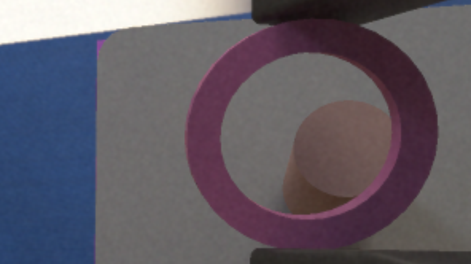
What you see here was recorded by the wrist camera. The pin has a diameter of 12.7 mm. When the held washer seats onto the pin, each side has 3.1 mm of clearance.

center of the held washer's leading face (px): (302,134)
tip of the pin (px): (347,148)
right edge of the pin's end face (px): (402,144)
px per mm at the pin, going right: 8.7
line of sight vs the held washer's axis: 10°
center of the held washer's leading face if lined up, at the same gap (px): (362,117)
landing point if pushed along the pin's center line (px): (294,163)

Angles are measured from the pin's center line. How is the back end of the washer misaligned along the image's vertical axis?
Tilted down

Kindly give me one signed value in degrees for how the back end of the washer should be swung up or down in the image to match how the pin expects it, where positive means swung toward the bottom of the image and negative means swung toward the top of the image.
-18°

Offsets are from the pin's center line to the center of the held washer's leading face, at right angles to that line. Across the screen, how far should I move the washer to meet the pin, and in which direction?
6 mm to the right

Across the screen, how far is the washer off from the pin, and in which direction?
6 mm to the left

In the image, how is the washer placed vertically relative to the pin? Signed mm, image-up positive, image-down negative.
-1 mm

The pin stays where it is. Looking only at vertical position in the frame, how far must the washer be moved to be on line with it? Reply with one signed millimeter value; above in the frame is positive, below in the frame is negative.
+1 mm

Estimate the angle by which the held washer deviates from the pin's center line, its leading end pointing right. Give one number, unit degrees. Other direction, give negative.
-4
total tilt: 19°
